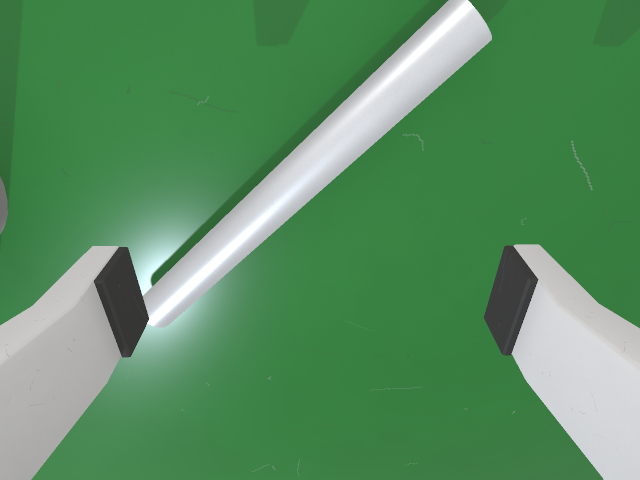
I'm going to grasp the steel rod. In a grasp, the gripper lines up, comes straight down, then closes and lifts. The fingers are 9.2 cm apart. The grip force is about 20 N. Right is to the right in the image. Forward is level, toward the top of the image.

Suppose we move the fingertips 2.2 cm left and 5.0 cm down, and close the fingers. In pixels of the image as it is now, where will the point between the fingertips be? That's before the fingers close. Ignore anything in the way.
(256, 198)

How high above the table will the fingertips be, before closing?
1.4 cm

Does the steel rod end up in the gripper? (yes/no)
no

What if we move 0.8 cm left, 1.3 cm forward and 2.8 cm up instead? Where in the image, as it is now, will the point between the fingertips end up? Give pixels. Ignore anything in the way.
(275, 321)

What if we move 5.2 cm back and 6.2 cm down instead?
(317, 287)

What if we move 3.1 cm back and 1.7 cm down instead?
(317, 324)

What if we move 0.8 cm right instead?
(348, 283)
